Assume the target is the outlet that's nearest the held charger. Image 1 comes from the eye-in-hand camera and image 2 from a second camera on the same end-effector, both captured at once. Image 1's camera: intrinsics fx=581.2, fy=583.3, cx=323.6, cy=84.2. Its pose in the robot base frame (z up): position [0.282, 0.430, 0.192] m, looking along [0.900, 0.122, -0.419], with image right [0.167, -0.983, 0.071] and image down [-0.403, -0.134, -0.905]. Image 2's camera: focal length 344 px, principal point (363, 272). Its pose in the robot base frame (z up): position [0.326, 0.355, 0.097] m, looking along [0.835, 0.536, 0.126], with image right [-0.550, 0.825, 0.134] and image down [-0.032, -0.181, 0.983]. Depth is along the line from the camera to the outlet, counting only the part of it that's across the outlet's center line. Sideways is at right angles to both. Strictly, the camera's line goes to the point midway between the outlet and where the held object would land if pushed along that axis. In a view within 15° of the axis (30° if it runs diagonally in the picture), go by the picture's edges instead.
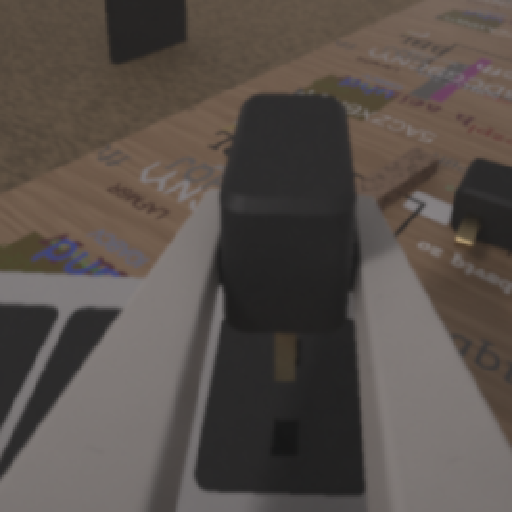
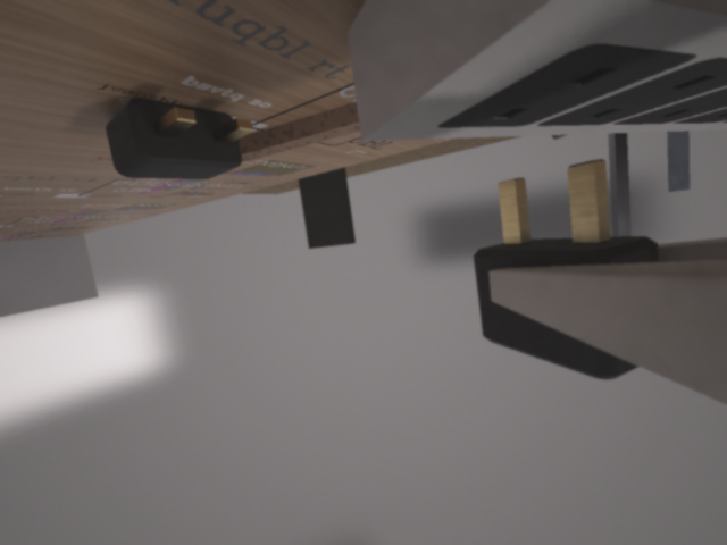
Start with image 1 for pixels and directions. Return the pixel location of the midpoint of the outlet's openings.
(287, 390)
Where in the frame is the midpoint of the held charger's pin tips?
(288, 326)
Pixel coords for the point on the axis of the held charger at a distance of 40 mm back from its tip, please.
(290, 174)
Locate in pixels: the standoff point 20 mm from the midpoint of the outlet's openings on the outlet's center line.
(291, 327)
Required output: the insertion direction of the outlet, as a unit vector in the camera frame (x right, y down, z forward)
[-0.07, 0.91, 0.42]
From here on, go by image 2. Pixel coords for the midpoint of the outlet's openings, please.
(546, 98)
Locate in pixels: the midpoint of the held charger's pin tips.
(544, 171)
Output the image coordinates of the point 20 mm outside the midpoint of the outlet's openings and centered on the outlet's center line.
(551, 180)
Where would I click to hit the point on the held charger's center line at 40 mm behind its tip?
(557, 319)
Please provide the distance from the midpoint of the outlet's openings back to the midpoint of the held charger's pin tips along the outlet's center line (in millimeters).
17.3 mm
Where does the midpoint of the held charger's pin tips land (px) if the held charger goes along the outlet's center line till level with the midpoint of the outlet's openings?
(539, 102)
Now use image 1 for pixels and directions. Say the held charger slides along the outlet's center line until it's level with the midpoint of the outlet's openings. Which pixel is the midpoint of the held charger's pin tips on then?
(284, 380)
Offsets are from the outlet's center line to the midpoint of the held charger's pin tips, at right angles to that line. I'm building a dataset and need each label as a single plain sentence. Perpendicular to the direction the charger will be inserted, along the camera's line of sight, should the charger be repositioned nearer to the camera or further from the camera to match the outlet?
It should be repositioned nearer to the camera.
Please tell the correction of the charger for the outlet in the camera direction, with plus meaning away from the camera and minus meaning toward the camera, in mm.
-2.6 mm
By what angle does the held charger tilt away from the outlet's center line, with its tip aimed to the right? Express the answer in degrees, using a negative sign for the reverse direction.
+2
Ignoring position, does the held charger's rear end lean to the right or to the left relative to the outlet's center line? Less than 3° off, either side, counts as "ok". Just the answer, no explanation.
ok
